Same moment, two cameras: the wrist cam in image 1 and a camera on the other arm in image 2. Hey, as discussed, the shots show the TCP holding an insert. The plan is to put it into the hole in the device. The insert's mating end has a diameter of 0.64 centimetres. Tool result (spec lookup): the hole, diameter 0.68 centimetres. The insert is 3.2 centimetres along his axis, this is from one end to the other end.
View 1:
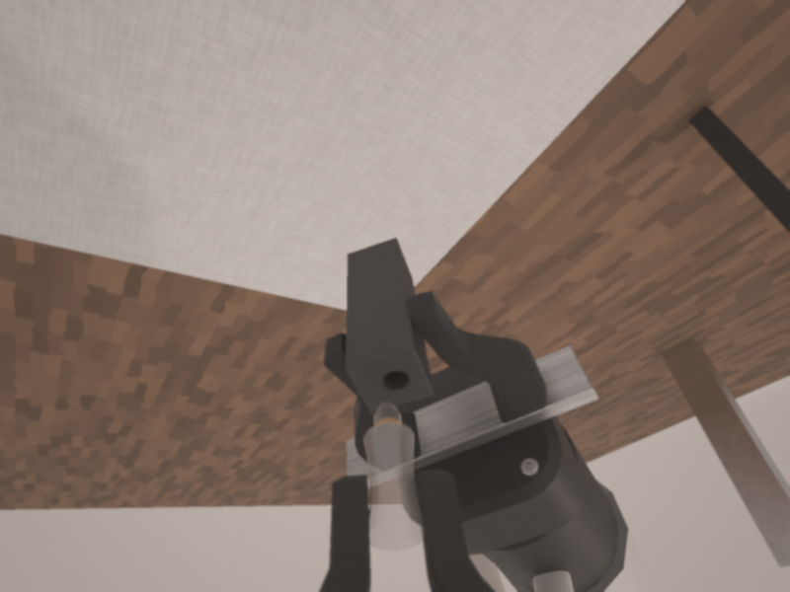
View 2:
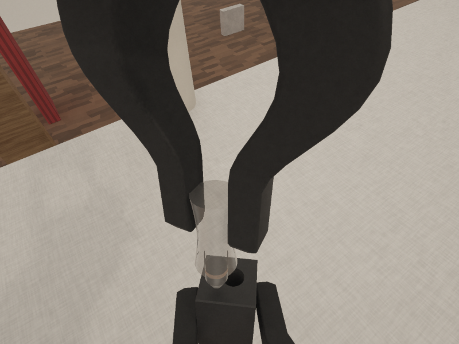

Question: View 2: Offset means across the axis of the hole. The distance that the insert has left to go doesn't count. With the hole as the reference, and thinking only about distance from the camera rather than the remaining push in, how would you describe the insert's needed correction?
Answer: Further from the camera

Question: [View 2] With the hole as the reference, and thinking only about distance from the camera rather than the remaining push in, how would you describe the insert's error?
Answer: Closer to the camera than the target
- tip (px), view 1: (386,405)
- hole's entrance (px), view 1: (396,380)
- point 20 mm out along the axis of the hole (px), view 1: (403,451)
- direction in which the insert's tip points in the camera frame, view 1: [-0.08, -0.59, 0.80]
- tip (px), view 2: (216,283)
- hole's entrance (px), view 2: (233,276)
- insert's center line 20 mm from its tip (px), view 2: (215,232)
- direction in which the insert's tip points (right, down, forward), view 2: [-0.01, 0.86, 0.51]
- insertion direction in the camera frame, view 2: [-0.01, 0.86, 0.51]
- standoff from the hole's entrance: 2.6 mm
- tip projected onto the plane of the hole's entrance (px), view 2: (216,289)
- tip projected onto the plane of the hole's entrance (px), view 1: (385,397)

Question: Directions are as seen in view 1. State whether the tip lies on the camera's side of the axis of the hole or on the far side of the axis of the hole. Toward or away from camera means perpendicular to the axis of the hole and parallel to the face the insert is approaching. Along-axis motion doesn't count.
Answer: far side

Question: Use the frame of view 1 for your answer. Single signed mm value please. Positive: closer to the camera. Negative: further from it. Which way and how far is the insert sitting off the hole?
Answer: -5.9
